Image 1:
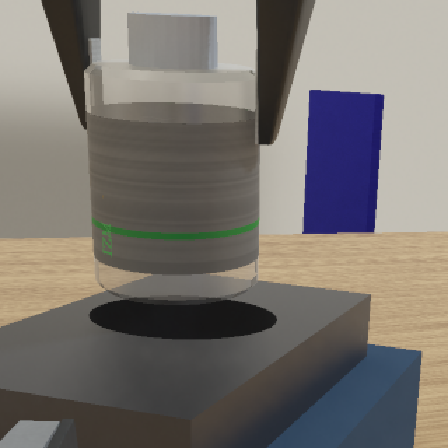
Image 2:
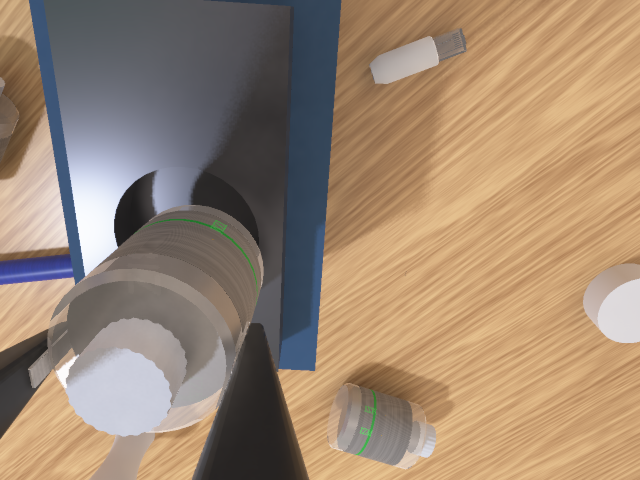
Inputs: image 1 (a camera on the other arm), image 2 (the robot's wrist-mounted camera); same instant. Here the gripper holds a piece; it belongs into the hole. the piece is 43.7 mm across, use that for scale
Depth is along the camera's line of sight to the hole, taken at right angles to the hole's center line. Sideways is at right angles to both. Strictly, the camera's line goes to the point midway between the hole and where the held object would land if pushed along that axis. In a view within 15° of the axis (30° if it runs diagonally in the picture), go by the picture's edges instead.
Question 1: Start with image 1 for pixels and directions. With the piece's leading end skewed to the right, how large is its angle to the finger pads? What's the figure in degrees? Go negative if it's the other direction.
0
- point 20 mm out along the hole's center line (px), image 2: [170, 263]

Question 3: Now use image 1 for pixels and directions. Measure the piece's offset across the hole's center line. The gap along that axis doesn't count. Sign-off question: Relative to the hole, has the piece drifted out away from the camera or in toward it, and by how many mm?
Out away from the camera, 9.0 mm

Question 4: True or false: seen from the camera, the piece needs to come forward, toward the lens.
True

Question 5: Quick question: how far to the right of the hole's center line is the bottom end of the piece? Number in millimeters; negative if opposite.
-1.8

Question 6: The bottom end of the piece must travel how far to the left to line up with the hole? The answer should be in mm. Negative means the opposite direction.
-1.8
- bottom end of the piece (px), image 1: [178, 282]
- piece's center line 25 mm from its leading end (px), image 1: [176, 191]
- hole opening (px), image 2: [186, 236]

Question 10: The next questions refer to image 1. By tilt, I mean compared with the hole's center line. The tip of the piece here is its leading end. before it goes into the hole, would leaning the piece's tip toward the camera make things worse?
no

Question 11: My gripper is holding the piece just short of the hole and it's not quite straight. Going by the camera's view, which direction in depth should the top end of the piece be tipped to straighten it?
Away from the camera
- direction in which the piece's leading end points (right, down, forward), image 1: [-0.05, 0.93, 0.37]
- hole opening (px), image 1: [184, 315]

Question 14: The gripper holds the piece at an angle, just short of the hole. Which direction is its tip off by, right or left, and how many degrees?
Right, 2 degrees

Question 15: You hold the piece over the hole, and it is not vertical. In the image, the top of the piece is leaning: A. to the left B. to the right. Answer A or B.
A
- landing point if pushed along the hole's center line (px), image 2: [203, 256]
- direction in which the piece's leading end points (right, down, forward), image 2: [0.01, -0.33, 0.94]
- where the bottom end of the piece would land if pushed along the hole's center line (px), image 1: [177, 307]
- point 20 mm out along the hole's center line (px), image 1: [185, 241]
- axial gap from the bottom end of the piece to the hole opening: 7.0 mm
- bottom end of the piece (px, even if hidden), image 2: [199, 266]
